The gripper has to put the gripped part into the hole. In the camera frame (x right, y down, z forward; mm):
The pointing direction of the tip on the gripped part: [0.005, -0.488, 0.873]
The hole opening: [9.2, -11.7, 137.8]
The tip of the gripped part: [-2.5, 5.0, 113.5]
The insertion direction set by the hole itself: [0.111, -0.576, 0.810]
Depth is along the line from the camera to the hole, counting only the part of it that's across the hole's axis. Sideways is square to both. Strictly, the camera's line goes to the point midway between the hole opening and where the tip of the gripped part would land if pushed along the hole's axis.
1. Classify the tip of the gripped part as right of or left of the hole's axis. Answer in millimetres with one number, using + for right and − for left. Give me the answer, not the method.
-8.3
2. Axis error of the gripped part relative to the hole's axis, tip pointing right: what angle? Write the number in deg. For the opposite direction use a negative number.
-5
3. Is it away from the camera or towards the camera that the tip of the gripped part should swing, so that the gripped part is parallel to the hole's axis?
towards
